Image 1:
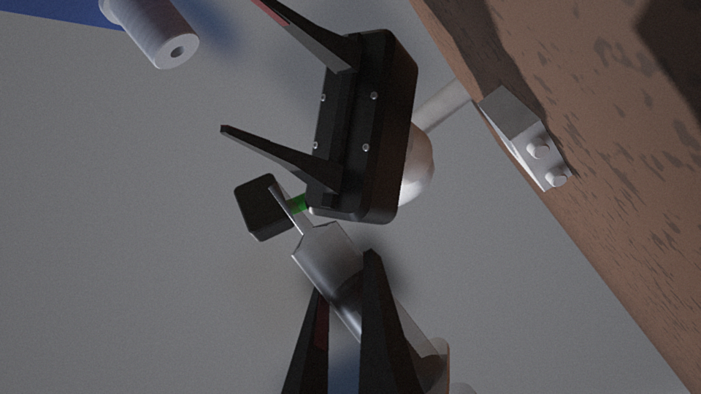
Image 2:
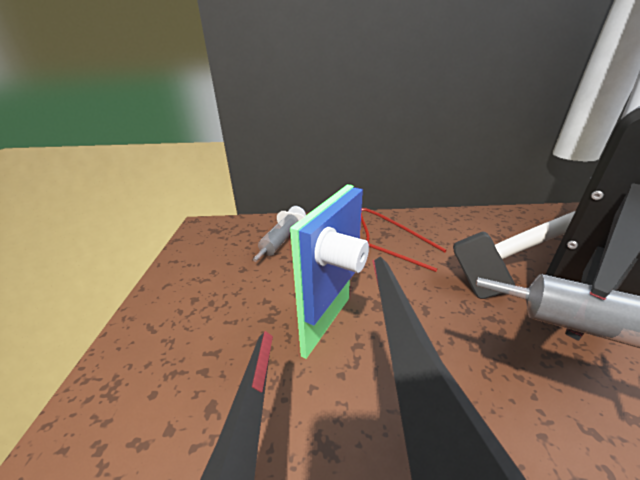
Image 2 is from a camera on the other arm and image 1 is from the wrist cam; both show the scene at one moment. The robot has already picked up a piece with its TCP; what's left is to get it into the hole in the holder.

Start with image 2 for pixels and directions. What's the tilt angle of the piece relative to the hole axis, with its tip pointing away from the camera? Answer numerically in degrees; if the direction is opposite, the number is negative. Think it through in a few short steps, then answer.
If it were straight, the piece would be seen about 93° from end-on
It's seen about 95° from end-on
Its rear end leans 95 - 93 = 2° farther from the camera, so its tip points closer to the camera
Answer: -2
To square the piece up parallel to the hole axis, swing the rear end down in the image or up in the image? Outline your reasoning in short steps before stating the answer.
Tip at [476, 281]
50 mm back along its center line: [618, 316]
If it were straight, that would be at [620, 322]
The difference has a component of 4.5 px up in the image
At about 2.59 px/mm, that's 4.5 / 2.59 = 1.7 mm
Its rear end leans asin(1.7 / 50) = 2° that way, so its tip points down in the image
Answer: down
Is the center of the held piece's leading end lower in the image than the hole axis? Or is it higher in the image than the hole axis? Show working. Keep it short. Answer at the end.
Tip at [476, 281], hole at [362, 257]
Gap along the axis ≈ 54.2 mm
Pushed straight in, it lands at [365, 250]
Its miss has a component of 7.4 px up in the image
Scale that way ≈ 1.88 px/mm
Offset = 7.4 / 1.88 = 3.9 mm
Answer: higher
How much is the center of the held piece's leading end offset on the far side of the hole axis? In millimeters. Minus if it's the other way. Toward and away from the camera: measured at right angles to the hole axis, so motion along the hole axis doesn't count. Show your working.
Image 2: tip at [476, 281], hole at [362, 257]
Image 1: tip at [273, 184], hole at [177, 52]
Let g be the gap along the axis, d the offset away from image 2's camera, and s the offset downward in image 2
s ≈ -3.9 mm
In image 2 it looks 52.5 mm out along the axis: 0.96 g + 0.29 d = 52.5
In image 1 it looks 47.3 mm out along the axis: 0.9 g - 0.44 d + 0.06 s = 47.3
Solving: g = 54.0 mm, d = 2.4 mm
Answer: 2.4
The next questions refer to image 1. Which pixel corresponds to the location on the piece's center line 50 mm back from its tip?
[362, 300]
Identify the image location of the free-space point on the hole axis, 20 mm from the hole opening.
[217, 99]
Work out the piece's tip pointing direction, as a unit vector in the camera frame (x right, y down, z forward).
[-0.61, -0.79, -0.03]
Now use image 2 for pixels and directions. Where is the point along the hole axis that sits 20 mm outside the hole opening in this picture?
[399, 268]
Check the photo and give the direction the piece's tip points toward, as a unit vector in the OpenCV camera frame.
[-0.89, -0.22, 0.39]
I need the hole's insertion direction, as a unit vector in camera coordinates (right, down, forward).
[-0.87, -0.25, 0.44]
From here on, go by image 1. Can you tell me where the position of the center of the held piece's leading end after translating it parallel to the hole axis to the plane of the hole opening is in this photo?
[165, 54]
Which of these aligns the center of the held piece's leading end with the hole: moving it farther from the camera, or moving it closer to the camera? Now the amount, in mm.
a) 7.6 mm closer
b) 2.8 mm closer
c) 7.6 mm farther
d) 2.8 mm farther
d
